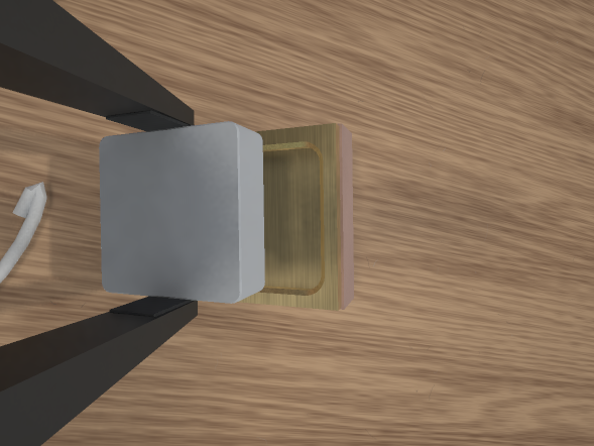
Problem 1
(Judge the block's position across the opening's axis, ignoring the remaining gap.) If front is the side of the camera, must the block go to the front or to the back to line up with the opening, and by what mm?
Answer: To the front, 6.0 mm.

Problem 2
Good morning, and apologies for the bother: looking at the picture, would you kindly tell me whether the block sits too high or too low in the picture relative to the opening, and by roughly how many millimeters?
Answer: Too high, by 3.4 mm

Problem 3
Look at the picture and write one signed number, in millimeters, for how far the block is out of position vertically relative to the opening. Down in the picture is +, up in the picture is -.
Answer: -3.4 mm
